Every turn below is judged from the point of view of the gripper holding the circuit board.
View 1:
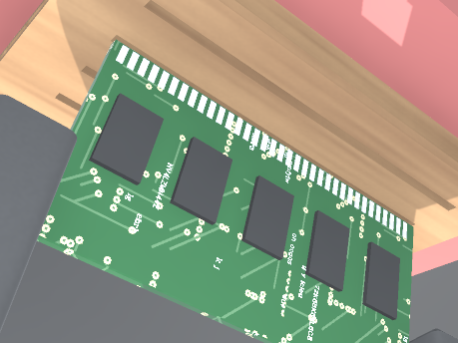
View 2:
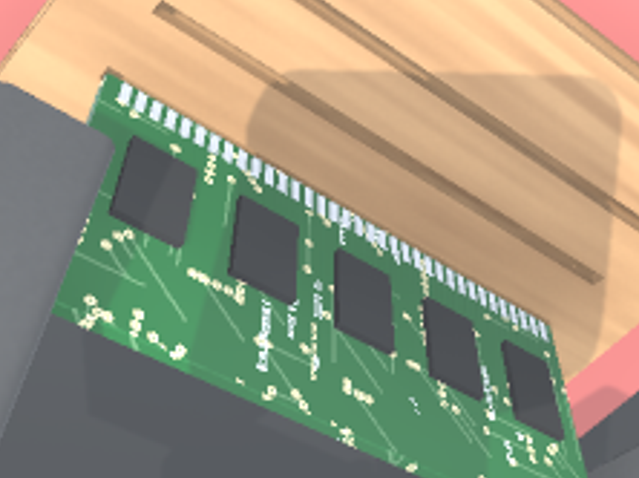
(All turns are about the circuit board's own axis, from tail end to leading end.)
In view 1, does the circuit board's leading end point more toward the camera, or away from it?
away
